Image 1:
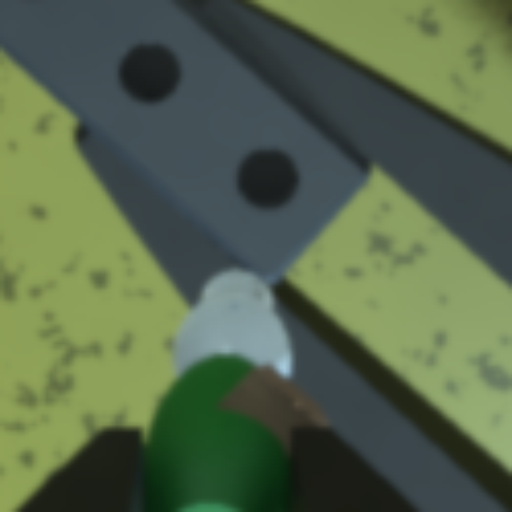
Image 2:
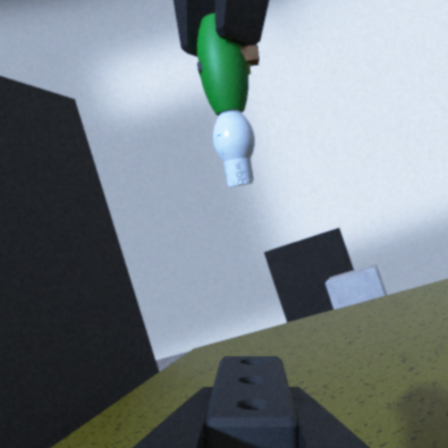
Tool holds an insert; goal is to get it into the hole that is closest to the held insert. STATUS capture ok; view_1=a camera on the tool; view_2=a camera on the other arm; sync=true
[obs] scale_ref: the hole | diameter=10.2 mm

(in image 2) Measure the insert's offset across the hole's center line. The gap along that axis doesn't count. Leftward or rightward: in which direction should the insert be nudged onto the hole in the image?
Rightward
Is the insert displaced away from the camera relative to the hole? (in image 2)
Yes
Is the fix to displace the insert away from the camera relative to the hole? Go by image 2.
No
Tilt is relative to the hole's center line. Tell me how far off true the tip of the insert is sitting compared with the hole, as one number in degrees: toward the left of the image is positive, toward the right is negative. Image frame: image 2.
-8°
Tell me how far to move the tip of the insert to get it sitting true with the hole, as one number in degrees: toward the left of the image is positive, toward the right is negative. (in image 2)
8°
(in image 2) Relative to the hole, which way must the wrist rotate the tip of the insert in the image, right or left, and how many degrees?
Left, 8 degrees
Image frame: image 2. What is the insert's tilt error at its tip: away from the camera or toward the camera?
The tip is off by 3° away from the camera.
